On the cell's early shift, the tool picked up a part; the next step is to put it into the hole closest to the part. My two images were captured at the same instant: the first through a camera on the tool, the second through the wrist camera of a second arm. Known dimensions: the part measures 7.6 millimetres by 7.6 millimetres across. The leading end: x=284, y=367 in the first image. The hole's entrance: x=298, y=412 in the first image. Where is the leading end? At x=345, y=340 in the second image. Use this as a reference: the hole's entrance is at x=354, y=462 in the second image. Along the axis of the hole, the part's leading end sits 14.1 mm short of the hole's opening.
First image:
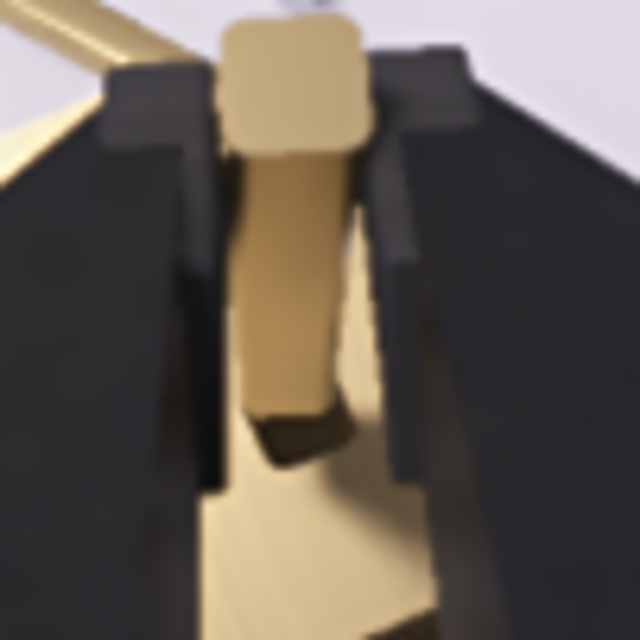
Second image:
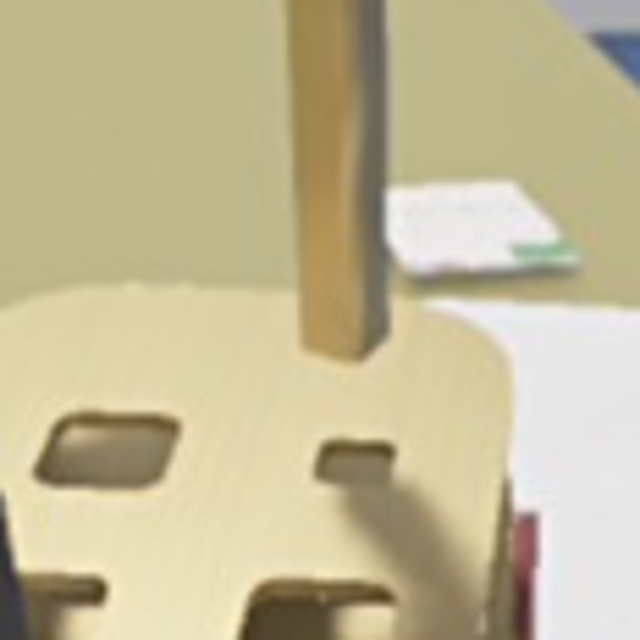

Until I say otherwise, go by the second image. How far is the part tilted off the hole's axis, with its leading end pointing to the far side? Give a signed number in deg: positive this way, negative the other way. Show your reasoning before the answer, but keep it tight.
Leading end at x=345, y=340
30 mm back along its center line: x=337, y=60
If it were straight, that would be at x=329, y=61
The difference has a component of 0.5 px to the far side
At about 4.66 px/mm, that's 0.5 / 4.66 = 0.1 mm
Its tail end leans asin(0.1 / 30) = 0° that way
So: 0
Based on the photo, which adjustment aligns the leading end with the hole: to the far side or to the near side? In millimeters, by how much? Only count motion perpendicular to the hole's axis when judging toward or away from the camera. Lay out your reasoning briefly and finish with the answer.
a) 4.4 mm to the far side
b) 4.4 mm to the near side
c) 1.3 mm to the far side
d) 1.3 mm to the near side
Leading end at x=345, y=340, hole at x=354, y=462
Gap along the axis ≈ 14.1 mm
Pushed straight in, it lands at x=351, y=455
Its miss has a component of 7.1 px to the far side
Scale that way ≈ 5.54 px/mm
Offset = 7.1 / 5.54 = 1.3 mm
So: d
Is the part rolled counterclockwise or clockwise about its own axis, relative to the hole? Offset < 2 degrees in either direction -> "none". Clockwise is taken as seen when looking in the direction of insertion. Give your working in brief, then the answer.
Across its leading end, its midline runs from x=313, y=331 to x=377, y=350
Matched to the hole, that would run from x=308, y=338 to x=382, y=343
So it's rolled about 21° clockwise
So: Clockwise
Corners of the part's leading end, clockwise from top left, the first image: x=234, y=324, x=329, y=319, x=335, y=412, x=239, y=417
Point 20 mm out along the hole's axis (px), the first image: x=296, y=363
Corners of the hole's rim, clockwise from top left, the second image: x=320, y=436, x=400, y=440, x=389, y=488, x=307, y=484
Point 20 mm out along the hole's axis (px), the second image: x=345, y=296
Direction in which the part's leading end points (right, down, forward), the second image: [0.00, 0.79, 0.62]
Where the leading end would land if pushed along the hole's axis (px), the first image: x=287, y=402
